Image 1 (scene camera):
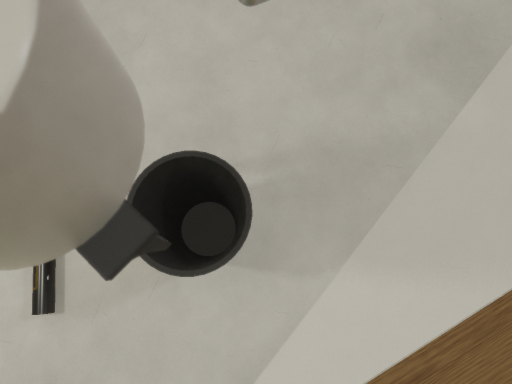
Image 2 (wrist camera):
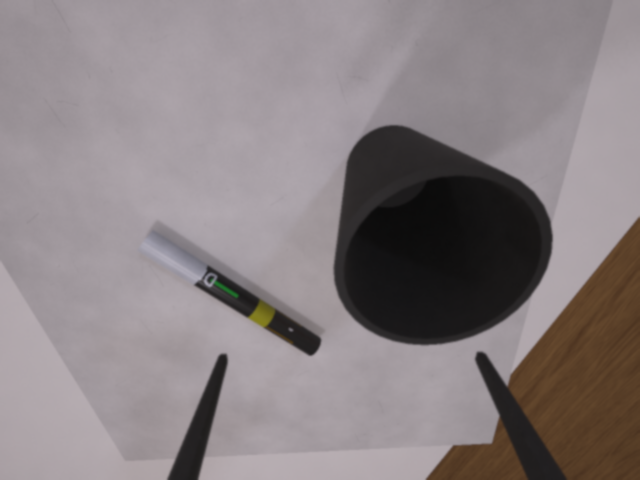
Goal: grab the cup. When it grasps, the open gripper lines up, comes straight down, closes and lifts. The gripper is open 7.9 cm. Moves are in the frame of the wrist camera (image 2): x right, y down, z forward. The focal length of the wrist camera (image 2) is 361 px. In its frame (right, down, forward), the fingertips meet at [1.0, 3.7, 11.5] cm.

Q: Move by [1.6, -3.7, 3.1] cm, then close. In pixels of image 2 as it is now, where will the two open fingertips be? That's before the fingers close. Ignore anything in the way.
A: [285, 240] and [481, 238]

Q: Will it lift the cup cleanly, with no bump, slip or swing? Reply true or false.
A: true

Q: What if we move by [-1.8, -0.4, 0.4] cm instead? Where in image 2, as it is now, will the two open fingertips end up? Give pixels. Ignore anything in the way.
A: [176, 340] and [416, 338]

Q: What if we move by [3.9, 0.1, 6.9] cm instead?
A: [339, 315] and [494, 314]
